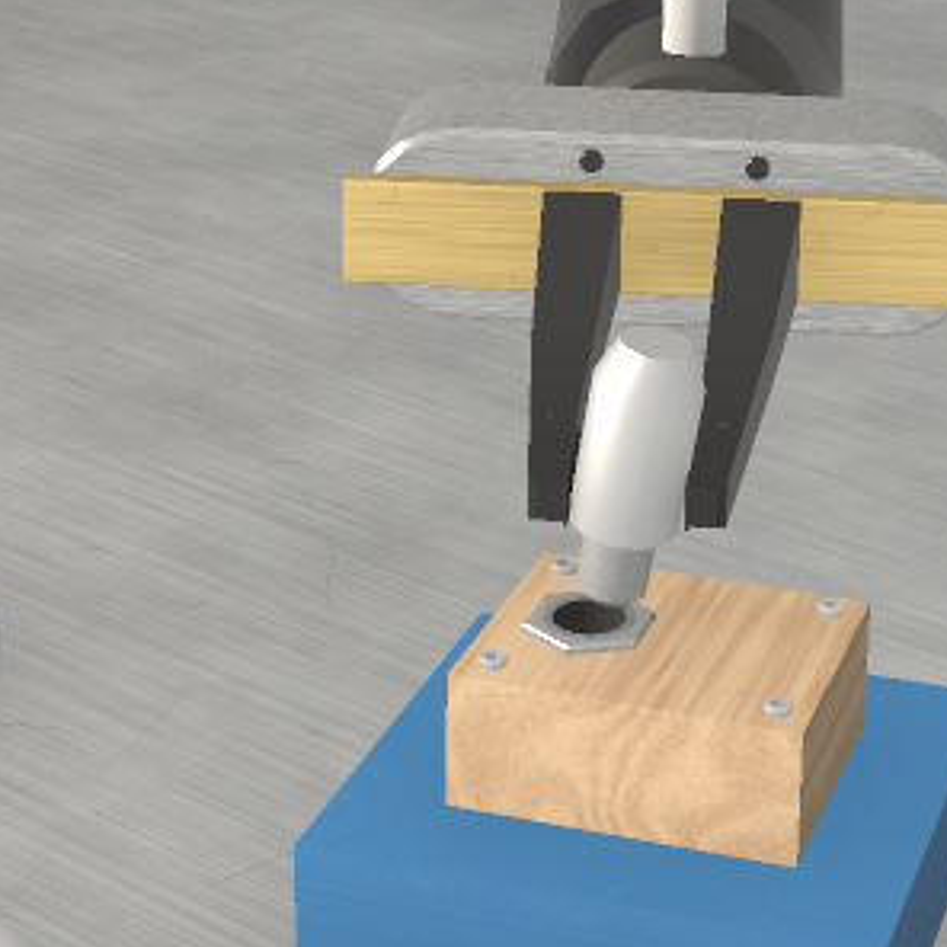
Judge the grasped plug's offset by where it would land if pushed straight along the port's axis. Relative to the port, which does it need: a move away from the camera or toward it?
toward
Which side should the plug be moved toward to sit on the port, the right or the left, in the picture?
left
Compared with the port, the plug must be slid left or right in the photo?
Left
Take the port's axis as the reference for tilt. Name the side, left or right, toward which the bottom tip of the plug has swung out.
left
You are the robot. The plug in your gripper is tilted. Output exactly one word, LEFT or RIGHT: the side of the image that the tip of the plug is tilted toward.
LEFT
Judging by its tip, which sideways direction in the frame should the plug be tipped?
Right
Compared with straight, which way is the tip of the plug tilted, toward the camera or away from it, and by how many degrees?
Away from the camera, 4°
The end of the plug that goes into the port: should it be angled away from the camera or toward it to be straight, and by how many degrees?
Toward the camera, 4°
